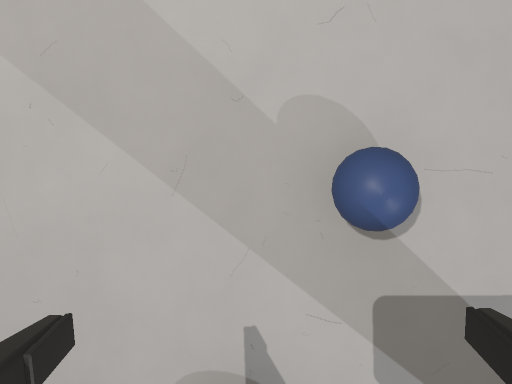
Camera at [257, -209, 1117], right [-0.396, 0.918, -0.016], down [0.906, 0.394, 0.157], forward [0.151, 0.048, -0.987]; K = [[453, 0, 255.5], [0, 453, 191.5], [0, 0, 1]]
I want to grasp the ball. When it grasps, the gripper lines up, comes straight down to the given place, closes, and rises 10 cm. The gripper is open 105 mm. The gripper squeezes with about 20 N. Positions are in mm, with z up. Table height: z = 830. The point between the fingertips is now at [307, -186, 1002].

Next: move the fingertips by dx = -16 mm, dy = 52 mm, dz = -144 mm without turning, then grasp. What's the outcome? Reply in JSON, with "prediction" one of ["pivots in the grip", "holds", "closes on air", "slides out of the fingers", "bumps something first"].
{"prediction": "slides out of the fingers"}

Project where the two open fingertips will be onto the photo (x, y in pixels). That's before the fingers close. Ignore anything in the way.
[268, 227] and [449, 223]

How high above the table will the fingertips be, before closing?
29 mm

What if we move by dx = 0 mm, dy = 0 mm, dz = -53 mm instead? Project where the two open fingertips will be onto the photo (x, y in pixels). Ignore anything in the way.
[130, 266] and [403, 261]

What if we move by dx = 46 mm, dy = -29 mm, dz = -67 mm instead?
[38, 323] and [283, 320]

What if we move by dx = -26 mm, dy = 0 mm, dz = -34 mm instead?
[141, 216] and [456, 209]
